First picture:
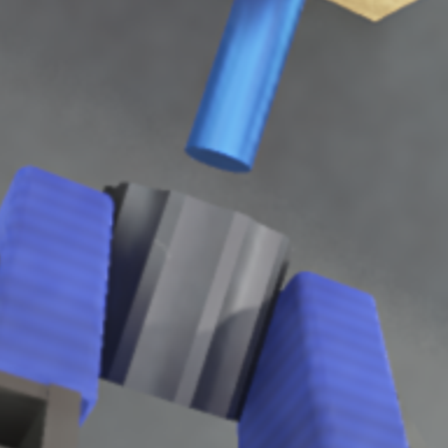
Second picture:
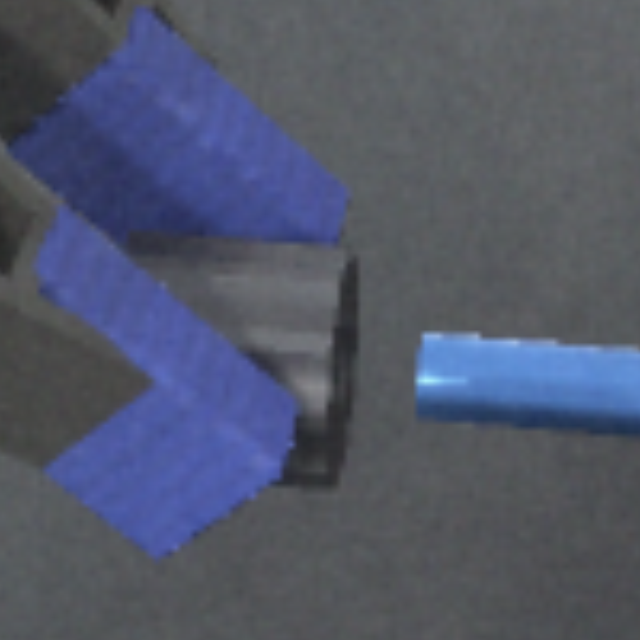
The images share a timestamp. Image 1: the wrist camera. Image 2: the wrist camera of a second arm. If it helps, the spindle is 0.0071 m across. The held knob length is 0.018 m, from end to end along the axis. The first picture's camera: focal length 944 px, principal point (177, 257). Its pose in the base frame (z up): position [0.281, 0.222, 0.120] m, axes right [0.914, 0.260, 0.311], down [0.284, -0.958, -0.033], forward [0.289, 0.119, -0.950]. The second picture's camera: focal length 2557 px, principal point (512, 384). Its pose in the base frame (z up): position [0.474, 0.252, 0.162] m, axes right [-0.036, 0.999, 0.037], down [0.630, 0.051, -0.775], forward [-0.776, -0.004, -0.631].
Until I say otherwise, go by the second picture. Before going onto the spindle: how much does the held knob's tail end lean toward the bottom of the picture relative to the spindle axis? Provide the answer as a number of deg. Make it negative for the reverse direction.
0
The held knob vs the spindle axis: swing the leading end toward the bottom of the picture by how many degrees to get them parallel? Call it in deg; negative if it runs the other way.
0
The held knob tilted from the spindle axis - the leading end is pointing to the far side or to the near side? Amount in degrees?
0°
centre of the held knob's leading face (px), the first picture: (199, 218)
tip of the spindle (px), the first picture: (217, 160)
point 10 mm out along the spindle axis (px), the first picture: (188, 251)
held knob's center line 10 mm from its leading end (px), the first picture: (168, 311)
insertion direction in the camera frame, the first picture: [0.31, -0.94, 0.13]
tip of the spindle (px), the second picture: (421, 376)
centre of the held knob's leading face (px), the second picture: (343, 369)
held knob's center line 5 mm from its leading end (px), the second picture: (283, 364)
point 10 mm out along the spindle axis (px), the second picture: (300, 366)
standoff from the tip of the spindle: 6.4 mm
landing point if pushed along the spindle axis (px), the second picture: (421, 375)
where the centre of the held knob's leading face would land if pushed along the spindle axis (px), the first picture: (218, 160)
